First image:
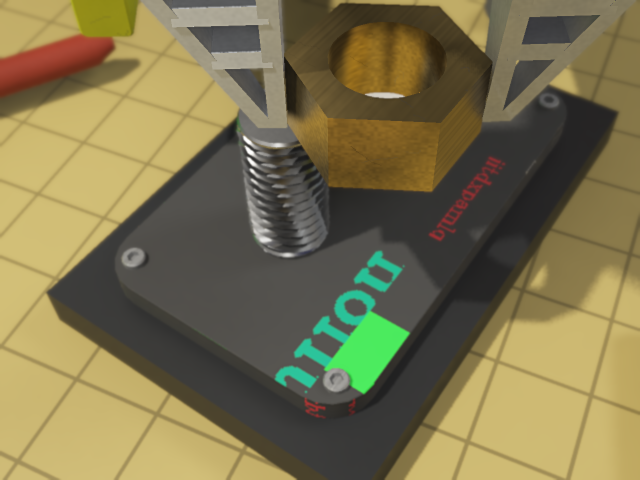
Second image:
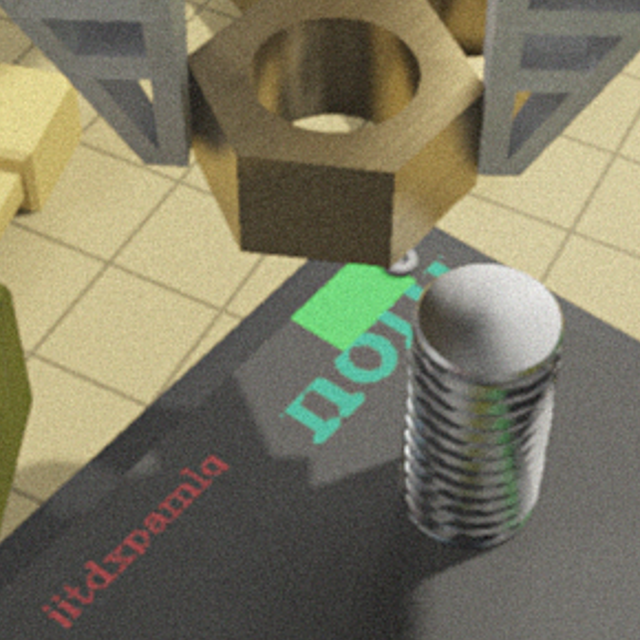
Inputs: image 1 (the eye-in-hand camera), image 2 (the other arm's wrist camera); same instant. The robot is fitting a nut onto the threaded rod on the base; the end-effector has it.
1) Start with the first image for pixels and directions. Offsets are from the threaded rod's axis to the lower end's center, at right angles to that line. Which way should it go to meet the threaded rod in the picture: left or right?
Left

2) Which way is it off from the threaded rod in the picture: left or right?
Right

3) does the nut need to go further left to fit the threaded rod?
yes

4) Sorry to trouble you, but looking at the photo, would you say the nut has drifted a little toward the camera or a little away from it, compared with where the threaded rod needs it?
toward
